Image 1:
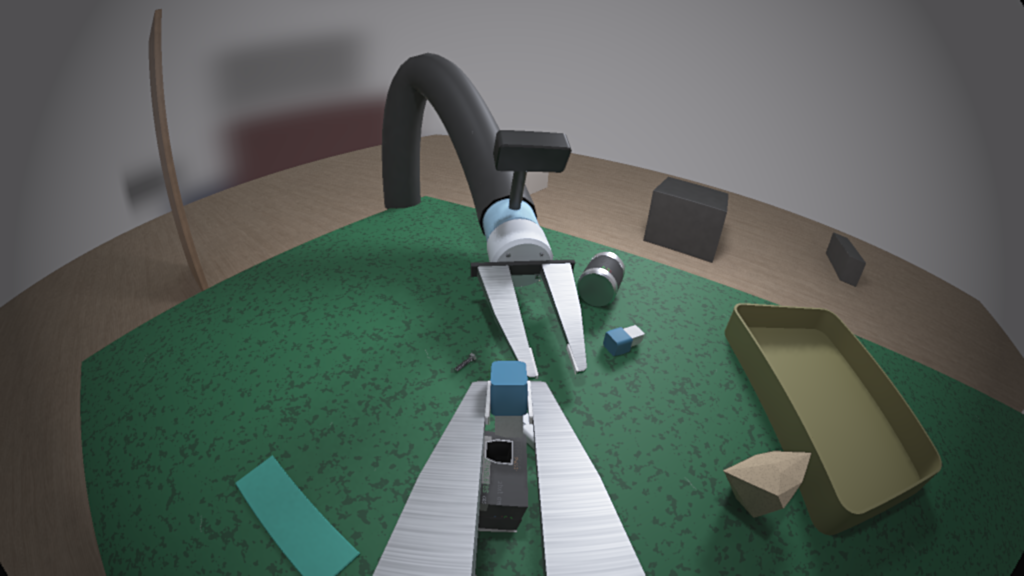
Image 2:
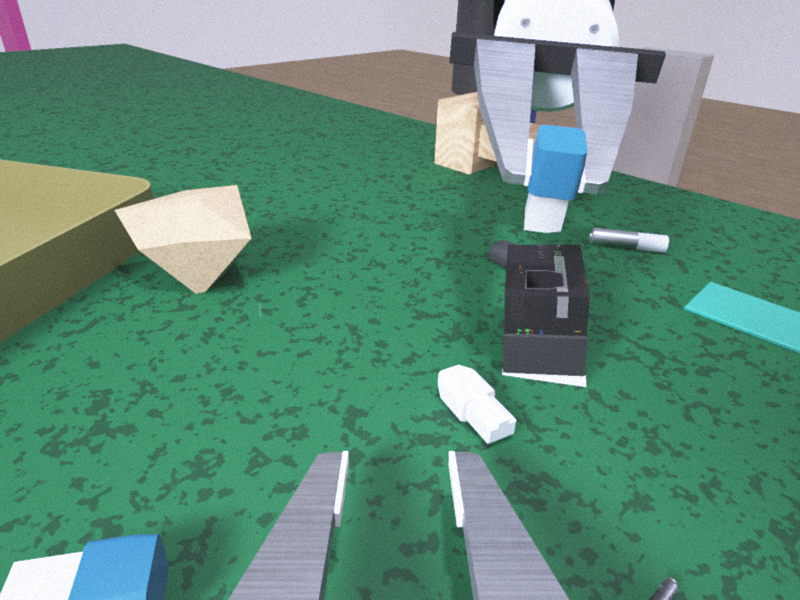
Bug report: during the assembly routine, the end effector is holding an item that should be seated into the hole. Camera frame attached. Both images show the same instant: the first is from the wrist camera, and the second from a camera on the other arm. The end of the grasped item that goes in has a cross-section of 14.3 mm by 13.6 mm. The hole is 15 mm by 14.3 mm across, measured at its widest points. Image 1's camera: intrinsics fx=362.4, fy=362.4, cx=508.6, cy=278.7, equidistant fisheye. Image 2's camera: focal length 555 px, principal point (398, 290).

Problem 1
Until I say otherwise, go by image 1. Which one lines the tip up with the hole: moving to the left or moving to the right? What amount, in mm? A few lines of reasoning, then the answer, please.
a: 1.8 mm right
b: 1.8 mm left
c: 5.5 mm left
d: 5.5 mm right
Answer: Tip at (509, 428), hole at (499, 451)
Gap along the axis ≈ 24.8 mm
Pushed straight in, it lands at (501, 453)
Its miss has a component of 3.2 px to the right
Scale that way ≈ 1.8 px/mm
Offset = 3.2 / 1.8 = 1.8 mm
Final answer: b
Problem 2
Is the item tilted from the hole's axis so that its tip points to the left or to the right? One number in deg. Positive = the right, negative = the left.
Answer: 11
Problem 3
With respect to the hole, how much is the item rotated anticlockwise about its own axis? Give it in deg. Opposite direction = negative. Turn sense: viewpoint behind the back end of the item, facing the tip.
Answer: -1
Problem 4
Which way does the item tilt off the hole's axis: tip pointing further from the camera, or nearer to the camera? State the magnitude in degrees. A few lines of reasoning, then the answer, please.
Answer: Tip at (509, 428)
30 mm back along its center line: (509, 381)
If it were straight, that would be at (519, 390)
The difference has a component of 7.6 px further from the camera
At about 1.58 px/mm, that's 7.6 / 1.58 = 4.8 mm
Its back end leans asin(4.8 / 30) = 9° that way, so its tip points nearer to the camera
Final answer: 9° nearer
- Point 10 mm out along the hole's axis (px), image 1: (501, 441)
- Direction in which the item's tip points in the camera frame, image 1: [0.00, 0.94, 0.33]
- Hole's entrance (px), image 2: (544, 279)
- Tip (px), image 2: (542, 222)
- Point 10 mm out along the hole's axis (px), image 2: (545, 257)
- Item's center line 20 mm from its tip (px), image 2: (553, 176)
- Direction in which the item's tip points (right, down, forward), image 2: [-0.03, 0.74, 0.67]
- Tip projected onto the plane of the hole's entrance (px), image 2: (540, 278)
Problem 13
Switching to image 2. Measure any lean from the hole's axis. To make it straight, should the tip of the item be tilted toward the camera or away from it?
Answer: The tip should be tilted 11° toward the camera.
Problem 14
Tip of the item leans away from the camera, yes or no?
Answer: Yes
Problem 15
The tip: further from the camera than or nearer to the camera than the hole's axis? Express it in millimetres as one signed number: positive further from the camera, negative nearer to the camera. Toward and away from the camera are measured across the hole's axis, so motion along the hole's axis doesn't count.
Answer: 1.0
